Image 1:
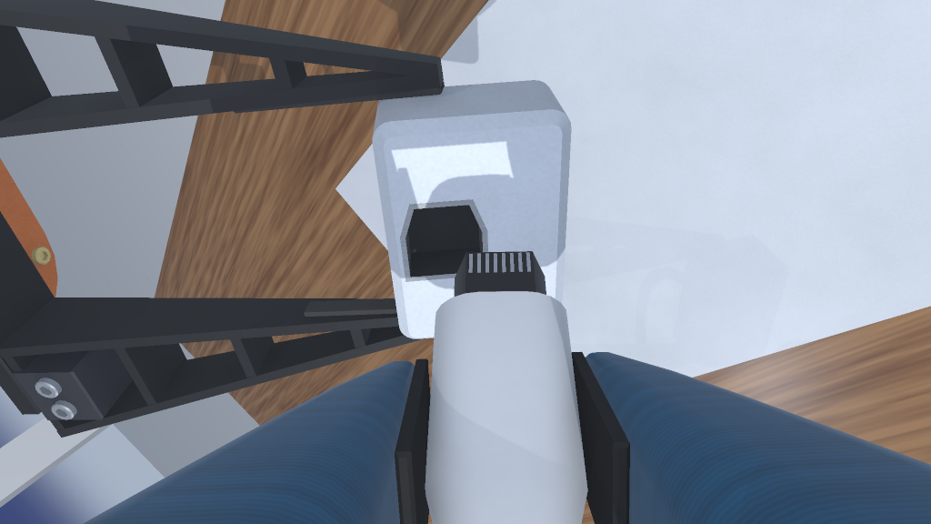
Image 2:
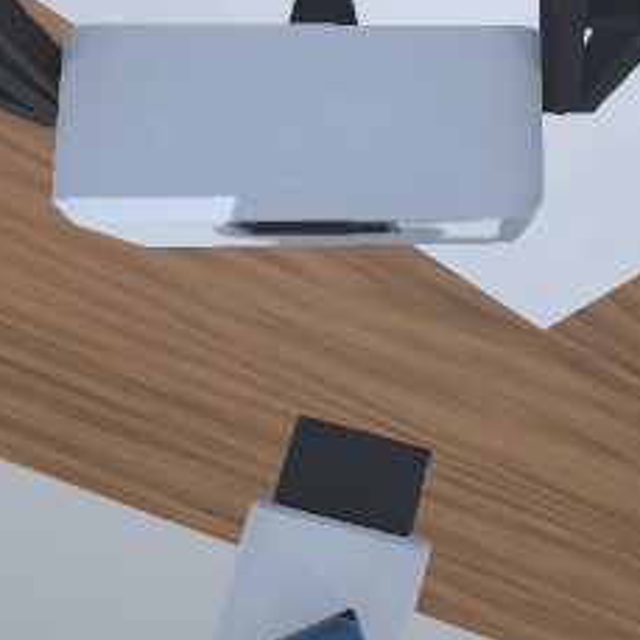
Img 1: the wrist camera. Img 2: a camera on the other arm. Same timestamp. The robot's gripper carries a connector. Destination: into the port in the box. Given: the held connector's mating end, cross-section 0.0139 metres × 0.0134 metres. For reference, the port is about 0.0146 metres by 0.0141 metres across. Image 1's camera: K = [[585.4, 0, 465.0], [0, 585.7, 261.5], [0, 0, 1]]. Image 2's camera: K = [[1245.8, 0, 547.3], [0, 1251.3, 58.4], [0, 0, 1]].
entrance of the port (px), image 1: (444,241)
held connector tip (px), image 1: (499,281)
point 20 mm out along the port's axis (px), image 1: (449,308)
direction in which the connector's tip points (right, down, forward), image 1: [0.02, -0.75, 0.66]
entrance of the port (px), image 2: (318,228)
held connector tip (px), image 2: (369,434)
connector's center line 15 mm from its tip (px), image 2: (326,583)
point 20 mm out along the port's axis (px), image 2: (312,430)
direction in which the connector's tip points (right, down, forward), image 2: [0.24, -0.91, 0.33]
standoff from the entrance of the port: 20.9 mm
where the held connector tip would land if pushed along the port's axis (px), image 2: (372,234)
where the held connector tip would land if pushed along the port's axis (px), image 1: (485,214)

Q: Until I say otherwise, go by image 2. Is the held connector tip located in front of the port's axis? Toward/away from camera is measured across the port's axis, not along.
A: no

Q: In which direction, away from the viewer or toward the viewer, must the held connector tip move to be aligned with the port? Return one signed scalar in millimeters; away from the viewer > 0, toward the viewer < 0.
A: -7.3

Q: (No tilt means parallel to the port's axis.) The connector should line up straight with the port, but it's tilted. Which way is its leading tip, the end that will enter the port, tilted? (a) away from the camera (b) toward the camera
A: a

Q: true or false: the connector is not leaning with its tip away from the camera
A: false

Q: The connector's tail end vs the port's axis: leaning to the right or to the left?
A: left
